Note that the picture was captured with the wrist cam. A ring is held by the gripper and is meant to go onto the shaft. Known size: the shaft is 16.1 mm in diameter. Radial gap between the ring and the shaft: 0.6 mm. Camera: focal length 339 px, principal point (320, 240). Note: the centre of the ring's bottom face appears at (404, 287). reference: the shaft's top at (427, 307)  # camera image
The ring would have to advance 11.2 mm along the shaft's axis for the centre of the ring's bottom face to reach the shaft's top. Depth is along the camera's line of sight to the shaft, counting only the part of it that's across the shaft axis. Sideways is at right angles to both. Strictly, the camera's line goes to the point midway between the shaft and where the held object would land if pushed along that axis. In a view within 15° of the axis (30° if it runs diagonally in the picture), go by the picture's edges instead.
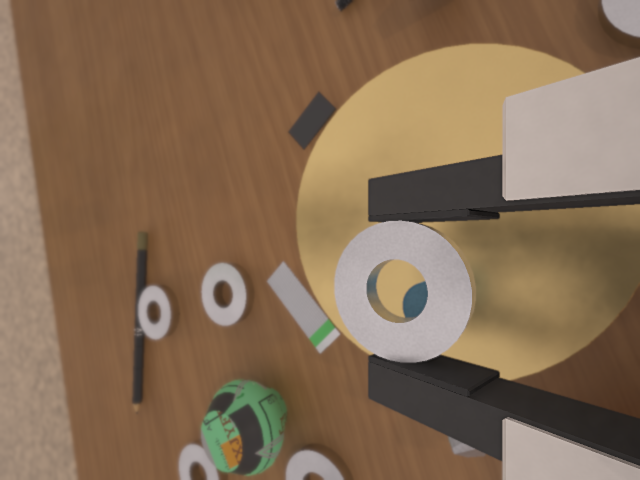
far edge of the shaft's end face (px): (405, 318)
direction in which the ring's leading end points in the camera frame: [0.53, 0.00, 0.85]
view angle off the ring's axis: 19°
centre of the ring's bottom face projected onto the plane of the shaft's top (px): (414, 283)

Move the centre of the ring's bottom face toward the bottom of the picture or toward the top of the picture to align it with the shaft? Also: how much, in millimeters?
8 mm down
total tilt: 1°
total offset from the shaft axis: 8 mm
